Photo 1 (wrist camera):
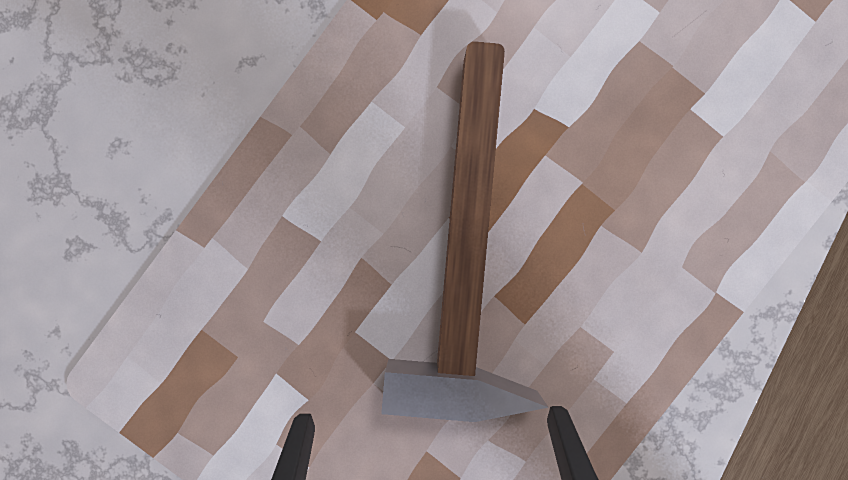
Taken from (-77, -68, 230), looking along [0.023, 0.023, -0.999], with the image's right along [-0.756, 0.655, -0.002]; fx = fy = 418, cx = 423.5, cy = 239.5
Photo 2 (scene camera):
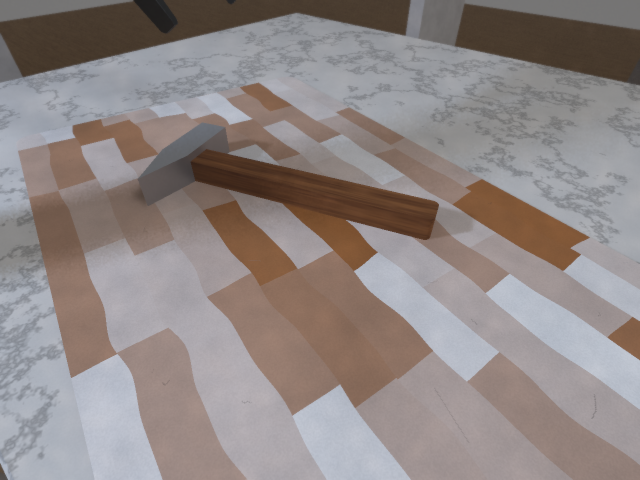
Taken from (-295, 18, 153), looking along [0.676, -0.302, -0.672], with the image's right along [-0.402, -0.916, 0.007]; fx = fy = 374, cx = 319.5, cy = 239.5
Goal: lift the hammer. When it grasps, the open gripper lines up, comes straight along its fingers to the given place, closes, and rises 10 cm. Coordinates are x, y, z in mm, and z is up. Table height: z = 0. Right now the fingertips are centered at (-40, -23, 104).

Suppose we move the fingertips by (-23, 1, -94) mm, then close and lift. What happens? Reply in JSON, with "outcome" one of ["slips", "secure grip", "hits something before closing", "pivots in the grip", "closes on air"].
{"outcome": "secure grip"}

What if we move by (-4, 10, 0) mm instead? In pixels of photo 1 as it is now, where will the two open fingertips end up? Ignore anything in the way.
(346, 436) and (581, 430)

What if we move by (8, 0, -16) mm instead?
(307, 413) and (516, 407)
